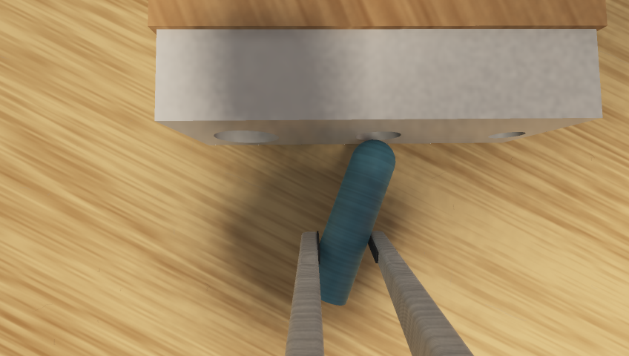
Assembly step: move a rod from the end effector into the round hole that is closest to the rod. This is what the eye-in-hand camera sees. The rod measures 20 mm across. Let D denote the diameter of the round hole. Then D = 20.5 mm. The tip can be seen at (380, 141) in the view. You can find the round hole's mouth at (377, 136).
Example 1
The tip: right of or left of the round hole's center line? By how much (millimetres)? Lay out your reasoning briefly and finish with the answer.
Tip at (380, 141), round hole at (377, 136)
Gap along the axis ≈ 2.5 mm
Pushed straight in, it lands at (379, 136)
Its miss has a component of 2.1 px right
Scale that way ≈ 2.24 px/mm
Offset = 2.1 / 2.24 = 0.9 mm
=> Right, 0.9 mm

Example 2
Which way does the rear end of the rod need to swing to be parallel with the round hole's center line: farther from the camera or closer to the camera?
Farther

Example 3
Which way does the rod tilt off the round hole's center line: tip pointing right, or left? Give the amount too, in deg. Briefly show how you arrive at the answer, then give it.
Tip at (380, 141)
50 mm back along its center line: (342, 245)
If it were straight, that would be at (382, 252)
The difference has a component of 39.6 px left
At about 2.26 px/mm, that's 39.6 / 2.26 = 17.5 mm
Its rear end leans asin(17.5 / 50) = 20° that way, so its tip points right
=> Right, 20°
